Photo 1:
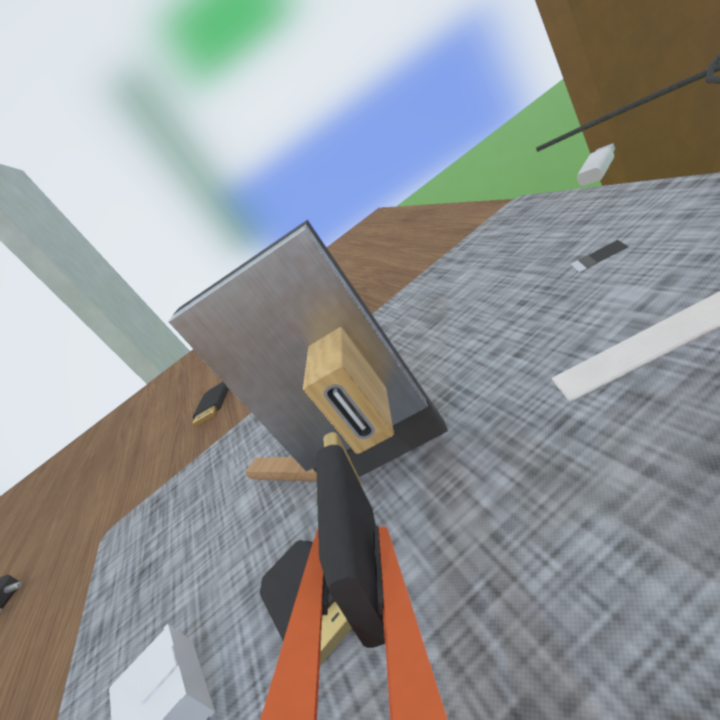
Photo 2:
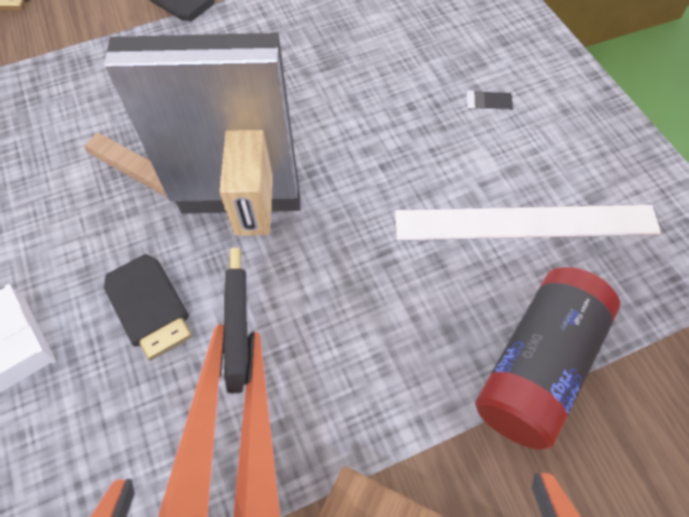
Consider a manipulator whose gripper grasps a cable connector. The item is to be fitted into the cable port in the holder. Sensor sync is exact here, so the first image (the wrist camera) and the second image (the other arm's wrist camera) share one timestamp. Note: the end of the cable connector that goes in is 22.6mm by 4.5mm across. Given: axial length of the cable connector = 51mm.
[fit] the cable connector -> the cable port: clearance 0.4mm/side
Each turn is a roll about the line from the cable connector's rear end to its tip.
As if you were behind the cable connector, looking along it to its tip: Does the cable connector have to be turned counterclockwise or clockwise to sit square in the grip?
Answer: clockwise

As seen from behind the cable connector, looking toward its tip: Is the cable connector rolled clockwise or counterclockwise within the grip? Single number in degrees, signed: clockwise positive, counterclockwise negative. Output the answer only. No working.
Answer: -21
